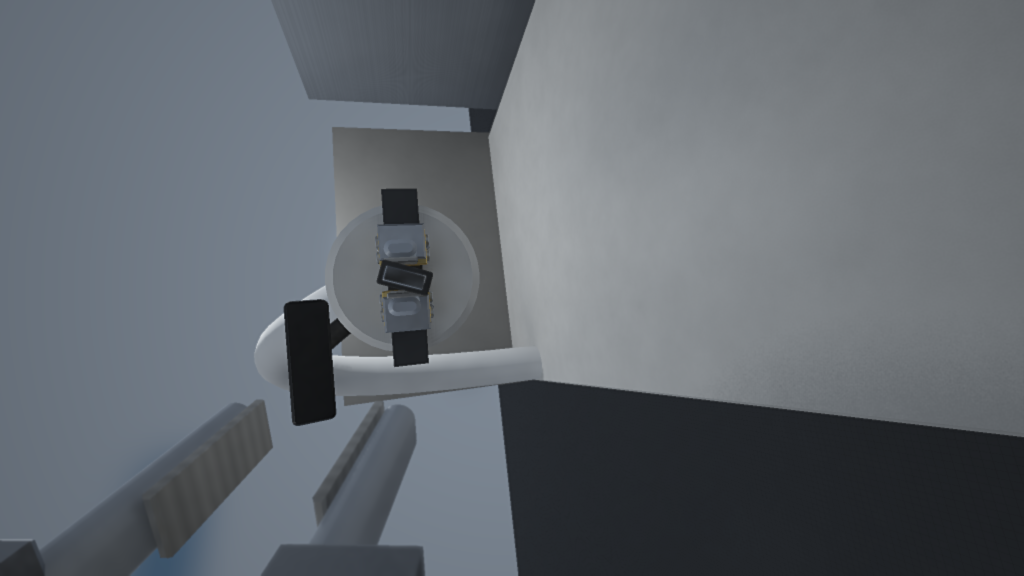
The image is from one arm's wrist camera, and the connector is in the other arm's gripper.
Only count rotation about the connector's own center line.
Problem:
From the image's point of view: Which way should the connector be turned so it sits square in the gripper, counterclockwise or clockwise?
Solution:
Counterclockwise
